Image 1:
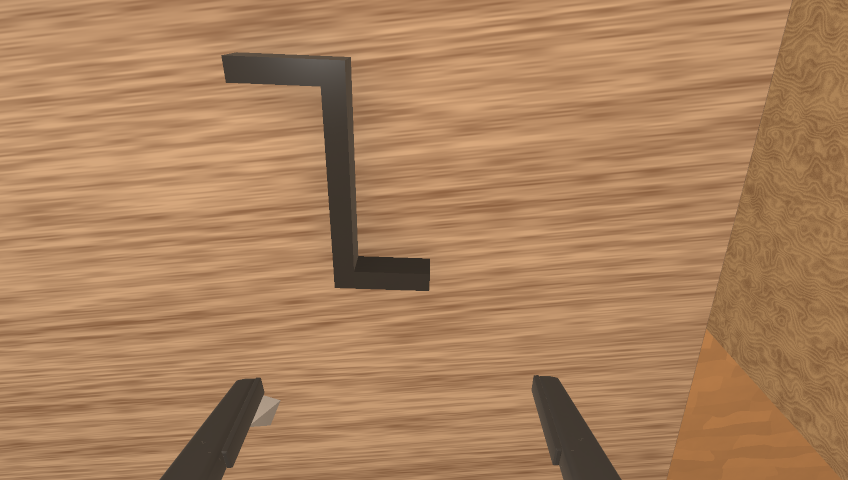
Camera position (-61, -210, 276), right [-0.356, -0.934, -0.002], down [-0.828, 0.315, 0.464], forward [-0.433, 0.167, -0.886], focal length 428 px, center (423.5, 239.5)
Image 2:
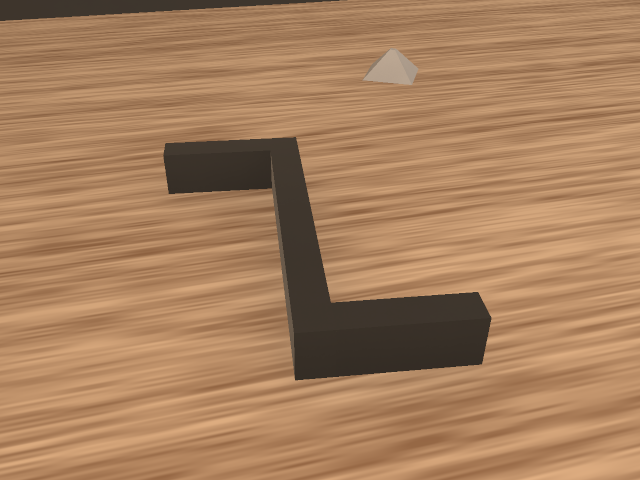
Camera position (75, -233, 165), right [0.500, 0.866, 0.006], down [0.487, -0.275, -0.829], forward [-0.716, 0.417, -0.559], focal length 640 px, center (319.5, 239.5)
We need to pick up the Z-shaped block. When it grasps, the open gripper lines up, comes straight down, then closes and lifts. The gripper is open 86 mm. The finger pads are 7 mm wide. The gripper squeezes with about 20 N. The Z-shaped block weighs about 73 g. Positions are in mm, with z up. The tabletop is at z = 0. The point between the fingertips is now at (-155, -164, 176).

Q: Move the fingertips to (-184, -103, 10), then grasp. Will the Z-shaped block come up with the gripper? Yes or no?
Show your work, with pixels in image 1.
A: Open fingertips: (287, 257) and (407, 255)
Their height above the table: 10 mm
Way in: clear.
The fingers overlap it by 12 mm from their tips.
Width at the pads: 14 mm
Once gripped, the pads press on it head-on.
Weight: about 73 g
Center of mass: (342, 182), 56 mm horizontally from the middle of where it's gripped
The pads can hold that.
Answer: Yes

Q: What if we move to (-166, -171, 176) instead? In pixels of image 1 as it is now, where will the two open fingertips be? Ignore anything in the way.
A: (297, 401) and (559, 399)

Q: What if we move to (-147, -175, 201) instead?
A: (251, 428) and (587, 425)

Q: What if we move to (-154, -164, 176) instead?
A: (261, 382) and (531, 380)

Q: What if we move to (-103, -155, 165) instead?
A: (157, 241) and (449, 238)

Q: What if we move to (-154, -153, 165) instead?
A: (241, 365) and (490, 363)

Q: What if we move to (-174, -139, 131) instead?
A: (270, 350) and (464, 348)

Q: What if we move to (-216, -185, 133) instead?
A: (401, 391) and (587, 389)
